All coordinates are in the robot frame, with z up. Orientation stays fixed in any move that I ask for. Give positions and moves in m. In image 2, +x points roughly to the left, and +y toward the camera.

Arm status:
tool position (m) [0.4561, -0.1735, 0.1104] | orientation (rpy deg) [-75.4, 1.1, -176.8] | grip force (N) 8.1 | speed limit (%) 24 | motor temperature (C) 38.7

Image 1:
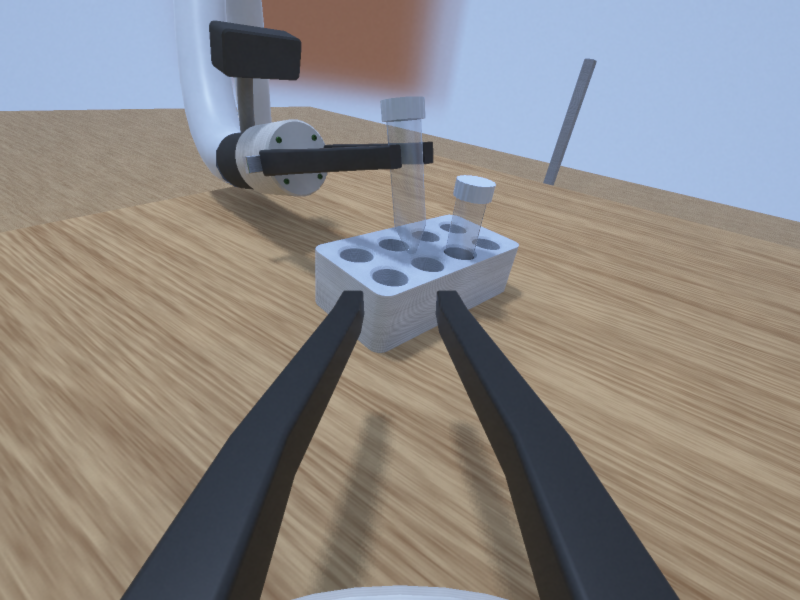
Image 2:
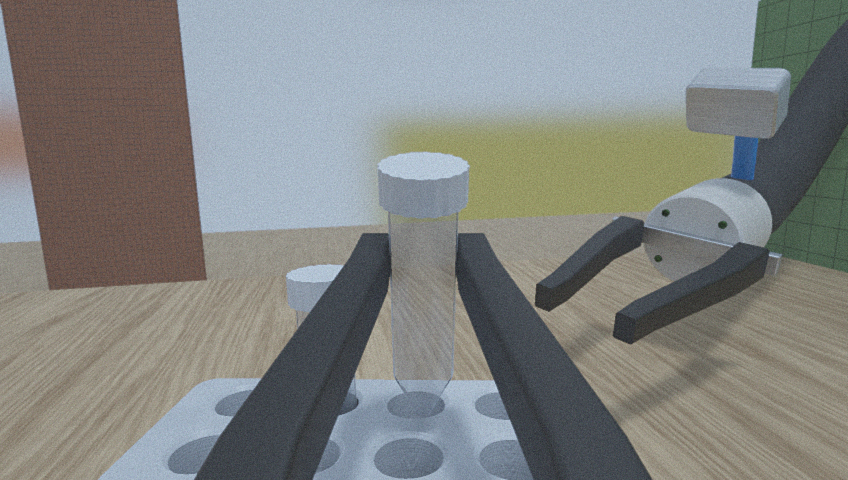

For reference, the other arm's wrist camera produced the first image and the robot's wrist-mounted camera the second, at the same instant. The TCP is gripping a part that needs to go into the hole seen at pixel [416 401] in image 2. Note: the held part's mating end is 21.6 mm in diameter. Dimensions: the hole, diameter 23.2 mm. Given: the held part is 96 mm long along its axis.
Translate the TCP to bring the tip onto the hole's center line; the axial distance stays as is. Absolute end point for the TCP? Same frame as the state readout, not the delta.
[0.4598, -0.1864, 0.1104]

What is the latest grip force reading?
8.1 N
